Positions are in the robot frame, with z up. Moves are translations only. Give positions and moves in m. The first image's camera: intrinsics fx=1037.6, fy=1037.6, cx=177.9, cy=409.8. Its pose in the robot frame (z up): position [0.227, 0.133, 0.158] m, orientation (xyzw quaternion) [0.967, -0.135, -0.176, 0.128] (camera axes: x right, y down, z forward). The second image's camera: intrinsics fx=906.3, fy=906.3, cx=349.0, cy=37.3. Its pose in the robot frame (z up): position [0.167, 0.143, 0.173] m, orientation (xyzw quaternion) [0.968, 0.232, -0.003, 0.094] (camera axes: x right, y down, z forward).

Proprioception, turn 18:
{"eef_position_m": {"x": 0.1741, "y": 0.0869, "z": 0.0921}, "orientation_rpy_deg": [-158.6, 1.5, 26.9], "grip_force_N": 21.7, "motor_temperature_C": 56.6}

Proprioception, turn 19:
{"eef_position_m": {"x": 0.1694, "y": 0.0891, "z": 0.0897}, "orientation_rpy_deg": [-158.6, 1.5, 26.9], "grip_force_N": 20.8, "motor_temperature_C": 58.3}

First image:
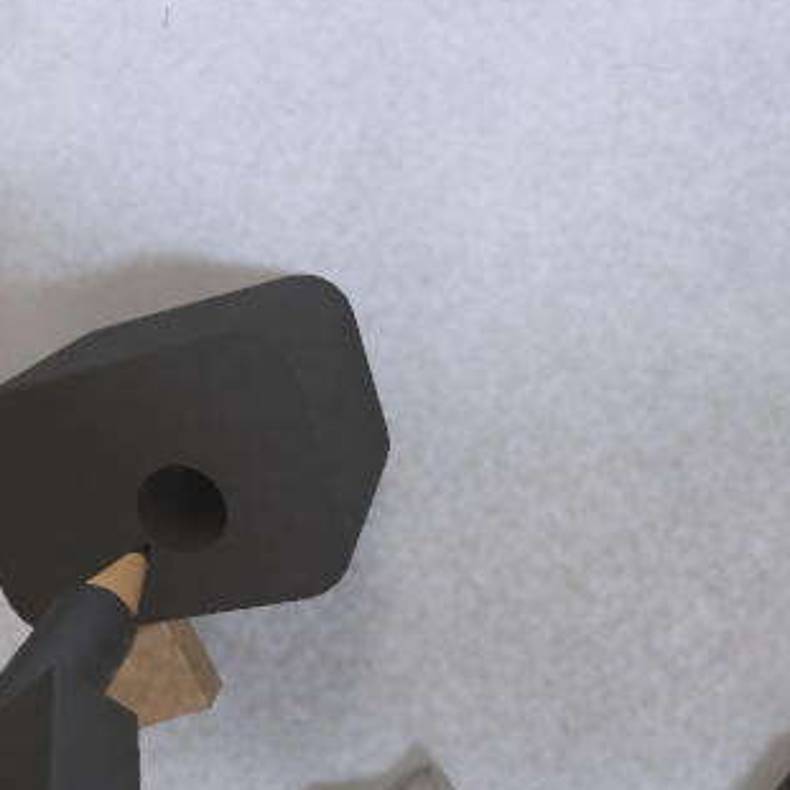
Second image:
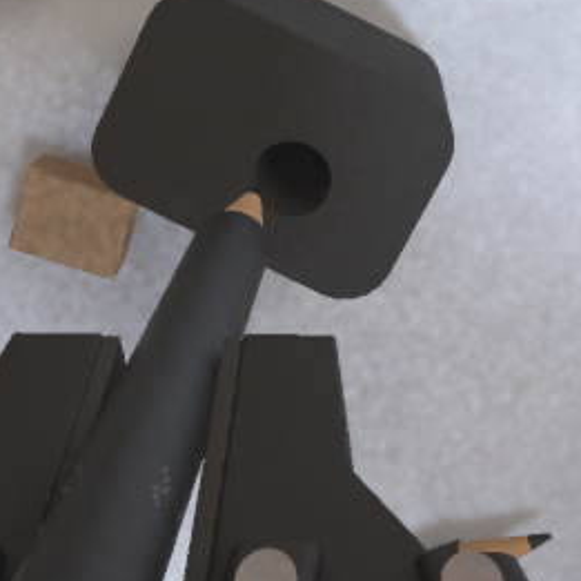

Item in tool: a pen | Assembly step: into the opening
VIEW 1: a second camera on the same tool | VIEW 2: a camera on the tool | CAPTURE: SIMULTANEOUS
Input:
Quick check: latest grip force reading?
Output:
20.8 N
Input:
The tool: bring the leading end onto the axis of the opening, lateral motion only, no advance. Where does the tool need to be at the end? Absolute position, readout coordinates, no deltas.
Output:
{"x": 0.1737, "y": 0.0916, "z": 0.0897}
